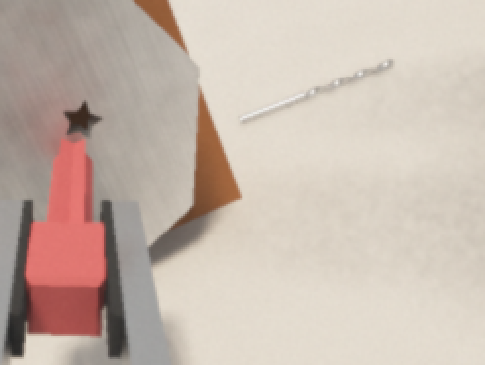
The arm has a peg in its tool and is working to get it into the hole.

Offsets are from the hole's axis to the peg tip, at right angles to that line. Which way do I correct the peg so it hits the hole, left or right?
right
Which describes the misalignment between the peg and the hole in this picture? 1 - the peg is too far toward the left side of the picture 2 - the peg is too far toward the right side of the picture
1
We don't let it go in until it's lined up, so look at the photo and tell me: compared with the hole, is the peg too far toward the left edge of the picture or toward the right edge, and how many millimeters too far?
Toward the left edge, 3.8 mm
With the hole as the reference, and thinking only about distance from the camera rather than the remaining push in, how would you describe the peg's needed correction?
Closer to the camera
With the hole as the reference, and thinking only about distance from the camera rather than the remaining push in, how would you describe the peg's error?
Further from the camera than the target
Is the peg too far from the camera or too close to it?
Too far from the camera, by 7.1 mm.
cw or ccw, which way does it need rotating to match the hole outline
ccw
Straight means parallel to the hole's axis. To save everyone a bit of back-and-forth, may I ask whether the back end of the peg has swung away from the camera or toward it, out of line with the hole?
Away
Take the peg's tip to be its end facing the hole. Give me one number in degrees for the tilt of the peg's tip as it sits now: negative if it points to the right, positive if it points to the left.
-7°
